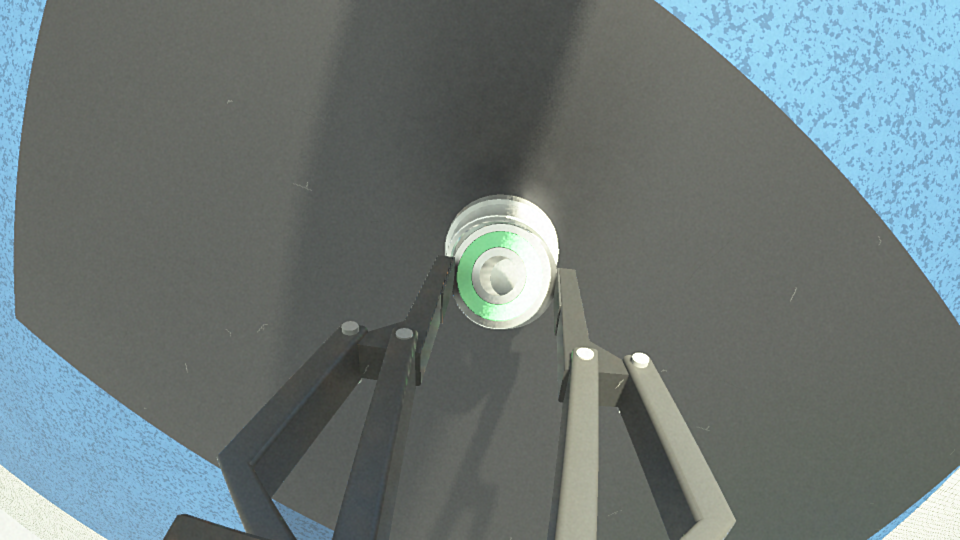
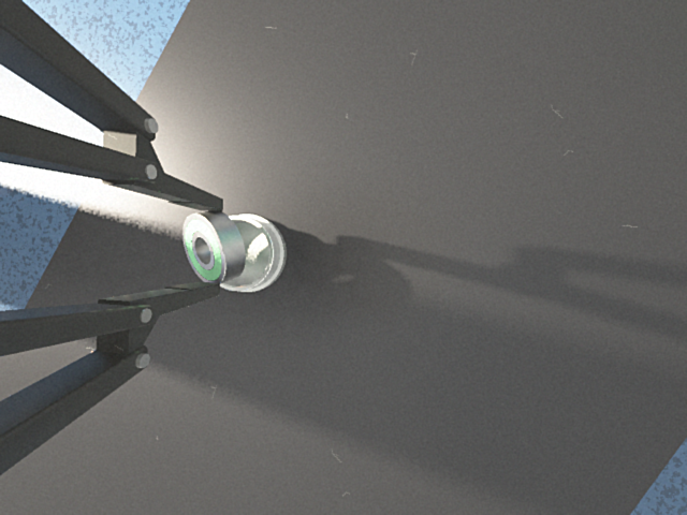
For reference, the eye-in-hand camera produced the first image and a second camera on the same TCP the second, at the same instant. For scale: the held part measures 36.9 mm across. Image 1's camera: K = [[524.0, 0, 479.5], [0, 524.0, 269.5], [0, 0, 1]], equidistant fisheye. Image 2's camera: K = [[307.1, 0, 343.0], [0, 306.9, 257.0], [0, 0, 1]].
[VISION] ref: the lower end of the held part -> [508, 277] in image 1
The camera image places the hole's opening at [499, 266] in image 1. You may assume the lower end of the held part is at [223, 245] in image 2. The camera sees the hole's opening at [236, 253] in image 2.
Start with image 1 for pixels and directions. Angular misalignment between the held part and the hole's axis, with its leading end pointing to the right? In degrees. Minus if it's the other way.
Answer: 18.2
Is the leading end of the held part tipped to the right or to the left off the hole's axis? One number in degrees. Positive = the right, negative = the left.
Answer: 18.2
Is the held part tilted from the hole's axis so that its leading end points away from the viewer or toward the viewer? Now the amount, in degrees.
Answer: 30.3 degrees away
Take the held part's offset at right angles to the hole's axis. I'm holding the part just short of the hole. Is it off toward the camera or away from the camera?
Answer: It's off toward the camera.
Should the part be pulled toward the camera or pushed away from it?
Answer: pushed
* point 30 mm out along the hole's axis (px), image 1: [492, 307]
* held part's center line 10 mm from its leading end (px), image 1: [499, 276]
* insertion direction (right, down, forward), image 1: [0.11, -0.46, 0.88]
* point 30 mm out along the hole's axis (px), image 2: [207, 253]
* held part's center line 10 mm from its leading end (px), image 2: [205, 250]
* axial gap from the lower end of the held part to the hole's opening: 11.9 mm
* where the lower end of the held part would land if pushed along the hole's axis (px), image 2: [233, 245]
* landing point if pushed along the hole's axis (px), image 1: [509, 263]
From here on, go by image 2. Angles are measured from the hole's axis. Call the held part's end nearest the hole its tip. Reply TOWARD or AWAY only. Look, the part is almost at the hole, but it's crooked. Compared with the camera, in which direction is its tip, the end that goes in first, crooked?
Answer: TOWARD
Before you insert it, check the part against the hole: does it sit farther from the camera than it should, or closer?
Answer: Farther
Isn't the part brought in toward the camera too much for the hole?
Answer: No
